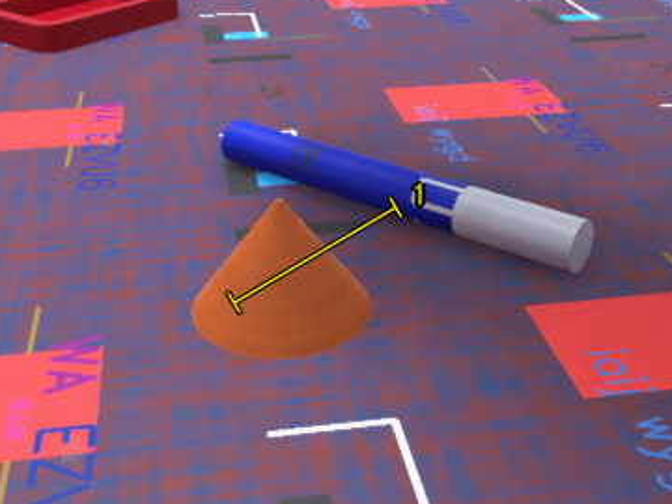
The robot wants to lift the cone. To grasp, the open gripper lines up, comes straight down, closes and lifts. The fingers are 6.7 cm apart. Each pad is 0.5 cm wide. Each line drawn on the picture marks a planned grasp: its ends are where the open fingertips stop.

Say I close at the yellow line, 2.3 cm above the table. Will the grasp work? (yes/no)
no
